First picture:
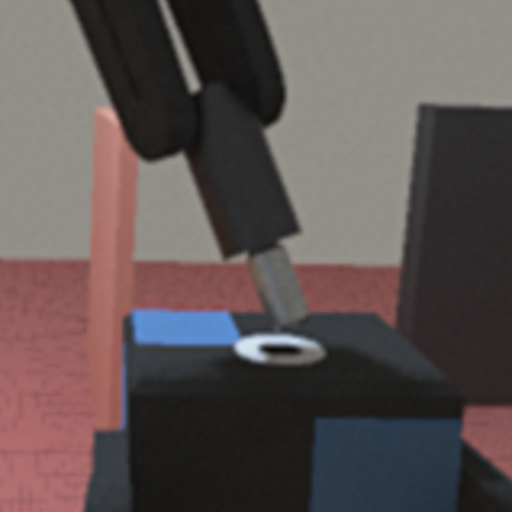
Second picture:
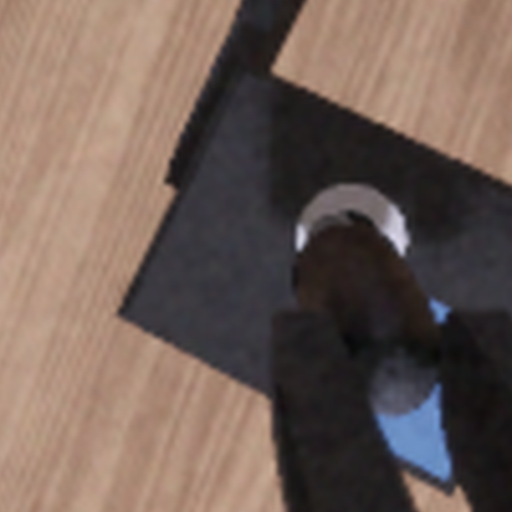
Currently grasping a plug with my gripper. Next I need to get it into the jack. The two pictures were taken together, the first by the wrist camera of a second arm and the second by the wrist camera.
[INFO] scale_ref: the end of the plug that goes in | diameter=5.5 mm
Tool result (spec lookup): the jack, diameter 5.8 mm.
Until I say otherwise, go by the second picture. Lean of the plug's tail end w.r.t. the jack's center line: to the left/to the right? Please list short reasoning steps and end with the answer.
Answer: Tip at [331, 237]
30 mm back along its center line: [386, 360]
If it were straight, that would be at [310, 217]
The difference has a component of 69.0 px to the right
At about 12.2 px/mm, that's 69.0 / 12.2 = 5.7 mm
Its tail end leans asin(5.7 / 30) = 11° that way, so its tip points to the left
Answer: right

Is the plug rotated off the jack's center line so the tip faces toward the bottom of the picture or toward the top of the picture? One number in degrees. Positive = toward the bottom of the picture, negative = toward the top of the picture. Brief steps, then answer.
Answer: Tip at [331, 237]
30 mm back along its center line: [386, 360]
If it were straight, that would be at [310, 217]
The difference has a component of 143.1 px toward the bottom of the picture
At about 12.29 px/mm, that's 143.1 / 12.29 = 11.6 mm
Its tail end leans asin(11.6 / 30) = 23° that way, so its tip points toward the top of the picture
Answer: -23
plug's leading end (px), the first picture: [292, 326]
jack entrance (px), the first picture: [279, 349]
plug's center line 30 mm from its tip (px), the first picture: [212, 112]
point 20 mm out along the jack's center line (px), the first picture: [287, 196]
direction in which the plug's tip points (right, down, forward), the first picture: [0.34, 0.94, -0.07]
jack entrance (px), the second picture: [351, 238]
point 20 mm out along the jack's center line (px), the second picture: [341, 226]
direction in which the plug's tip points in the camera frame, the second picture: [0.02, -0.17, 0.99]
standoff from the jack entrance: 2.8 mm
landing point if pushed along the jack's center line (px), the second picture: [332, 238]
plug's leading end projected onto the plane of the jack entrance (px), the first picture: [291, 347]

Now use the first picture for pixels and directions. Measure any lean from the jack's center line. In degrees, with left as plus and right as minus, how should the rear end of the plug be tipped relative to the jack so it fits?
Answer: -23°

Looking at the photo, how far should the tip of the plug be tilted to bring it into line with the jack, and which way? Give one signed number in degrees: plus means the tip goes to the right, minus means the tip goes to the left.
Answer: -23°

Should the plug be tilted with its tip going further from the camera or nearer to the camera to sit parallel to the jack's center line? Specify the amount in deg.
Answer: further, 11°

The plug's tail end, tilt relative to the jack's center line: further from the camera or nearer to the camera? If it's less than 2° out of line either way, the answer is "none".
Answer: further
